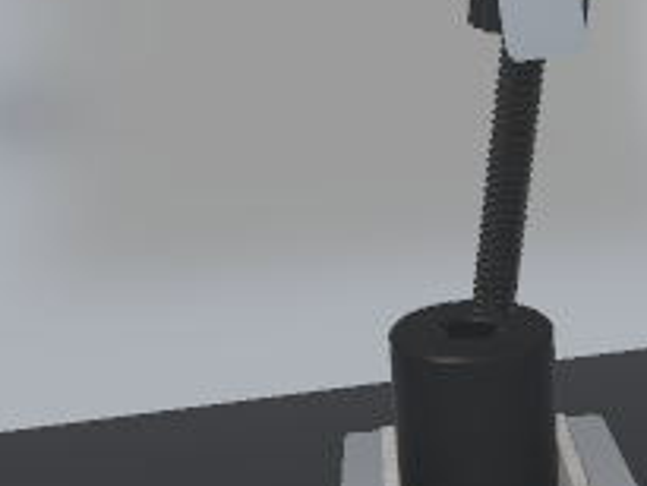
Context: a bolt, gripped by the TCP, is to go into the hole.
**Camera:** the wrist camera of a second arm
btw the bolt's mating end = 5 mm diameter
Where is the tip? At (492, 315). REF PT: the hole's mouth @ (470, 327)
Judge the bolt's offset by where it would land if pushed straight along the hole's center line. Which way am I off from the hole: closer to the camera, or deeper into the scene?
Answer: Closer to the camera.

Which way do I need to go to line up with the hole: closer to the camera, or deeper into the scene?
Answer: Deeper into the scene.

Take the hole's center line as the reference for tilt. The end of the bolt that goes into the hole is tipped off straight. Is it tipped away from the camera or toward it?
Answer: away
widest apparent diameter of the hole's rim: 55 px
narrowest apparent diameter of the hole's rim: 20 px
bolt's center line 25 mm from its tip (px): (517, 99)
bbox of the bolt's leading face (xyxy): [470, 305, 513, 324]
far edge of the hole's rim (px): (470, 317)
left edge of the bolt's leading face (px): (470, 313)
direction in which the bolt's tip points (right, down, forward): [-0.07, 0.93, 0.35]
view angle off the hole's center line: 68.4°
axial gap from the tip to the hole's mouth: 2.8 mm
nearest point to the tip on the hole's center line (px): (469, 304)
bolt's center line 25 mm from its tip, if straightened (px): (481, 94)
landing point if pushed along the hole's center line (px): (493, 338)
